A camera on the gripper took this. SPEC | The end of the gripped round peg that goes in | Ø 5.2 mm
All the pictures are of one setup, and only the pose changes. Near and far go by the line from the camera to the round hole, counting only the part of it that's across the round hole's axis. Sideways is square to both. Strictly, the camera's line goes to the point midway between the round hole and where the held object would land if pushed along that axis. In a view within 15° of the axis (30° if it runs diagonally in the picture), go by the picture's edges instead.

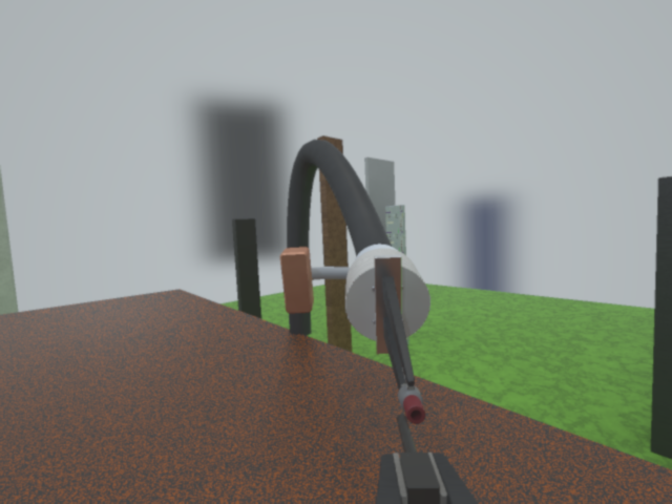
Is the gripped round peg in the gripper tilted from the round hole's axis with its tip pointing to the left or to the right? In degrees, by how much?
0.0 deg
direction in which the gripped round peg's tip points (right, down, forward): [0.03, -0.03, 1.00]

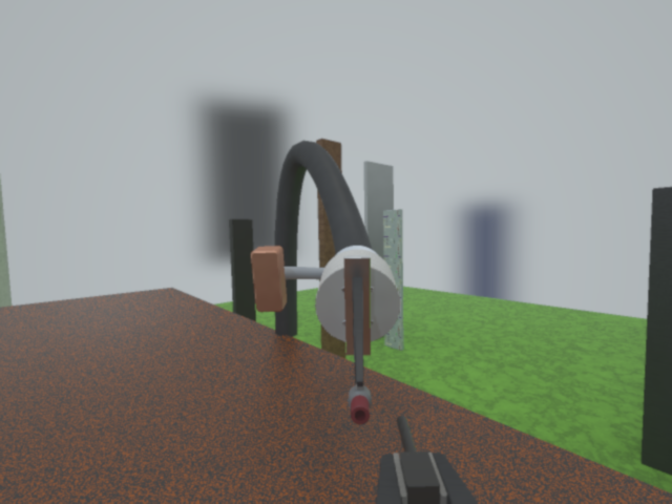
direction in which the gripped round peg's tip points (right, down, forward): [0.04, 0.00, 1.00]

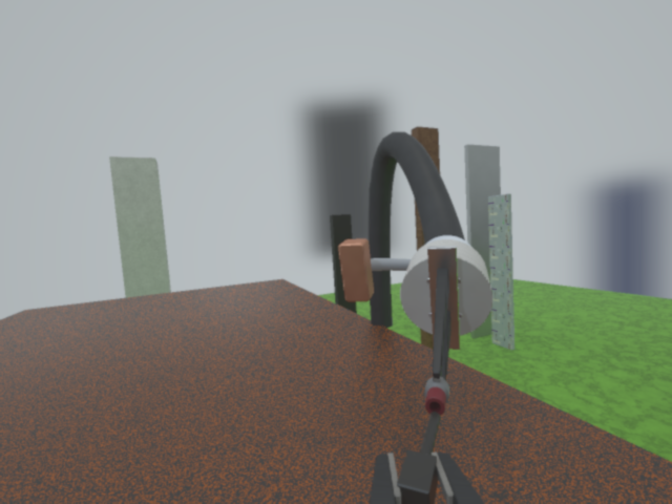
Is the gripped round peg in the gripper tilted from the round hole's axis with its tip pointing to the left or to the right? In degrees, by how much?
3.7 deg right
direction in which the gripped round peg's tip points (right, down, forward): [0.40, -0.11, 0.91]

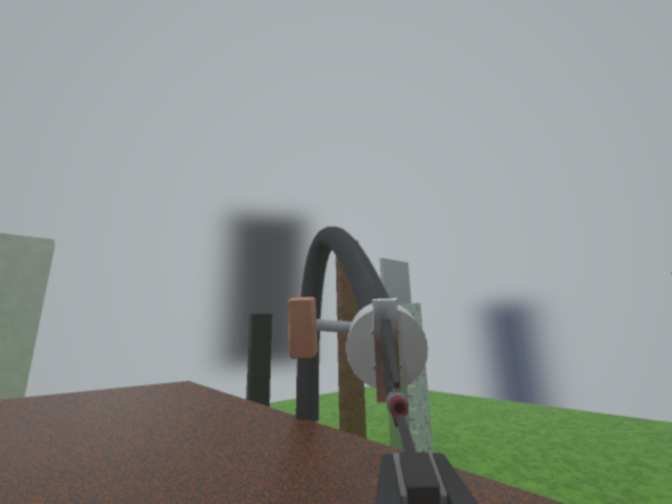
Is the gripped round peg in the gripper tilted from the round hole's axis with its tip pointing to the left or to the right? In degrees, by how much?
2.8 deg left
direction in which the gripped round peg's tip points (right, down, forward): [0.04, -0.02, 1.00]

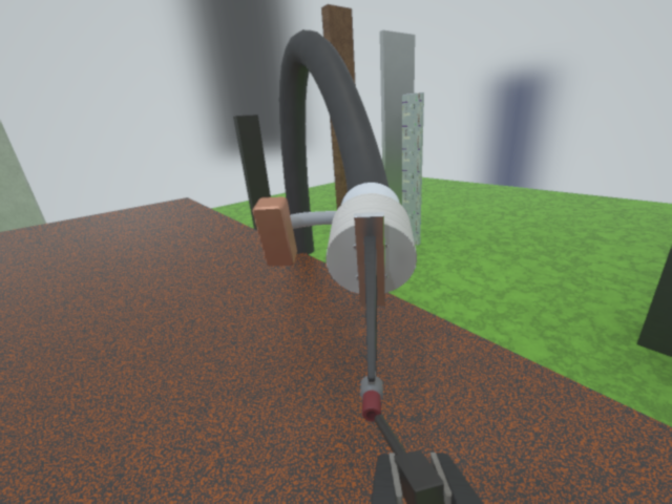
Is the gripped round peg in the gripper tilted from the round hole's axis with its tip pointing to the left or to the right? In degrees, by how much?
18.3 deg left
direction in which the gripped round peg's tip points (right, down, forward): [-0.23, -0.04, 0.97]

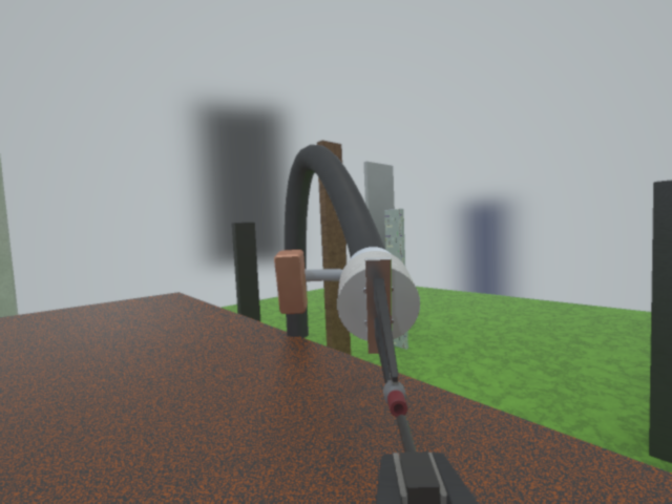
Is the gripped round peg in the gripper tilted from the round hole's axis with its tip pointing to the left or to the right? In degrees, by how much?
0.0 deg
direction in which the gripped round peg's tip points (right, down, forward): [0.04, -0.02, 1.00]

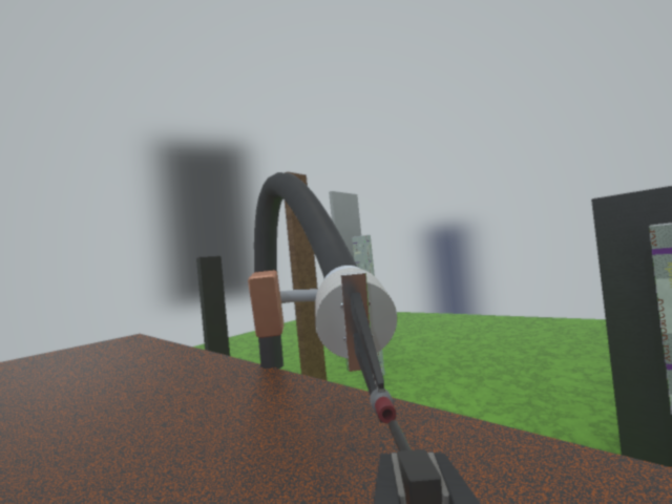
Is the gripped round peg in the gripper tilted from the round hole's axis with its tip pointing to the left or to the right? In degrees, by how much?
0.0 deg
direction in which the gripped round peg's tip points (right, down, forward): [-0.06, 0.08, 1.00]

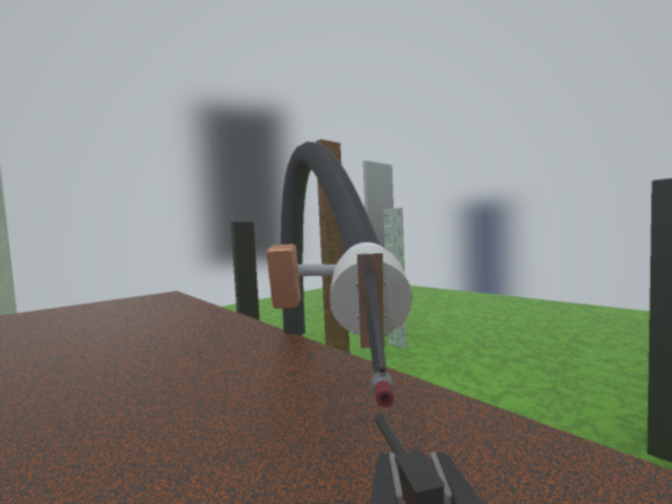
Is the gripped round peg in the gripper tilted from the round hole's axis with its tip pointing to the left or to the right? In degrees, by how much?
14.2 deg left
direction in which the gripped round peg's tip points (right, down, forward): [-0.22, -0.05, 0.97]
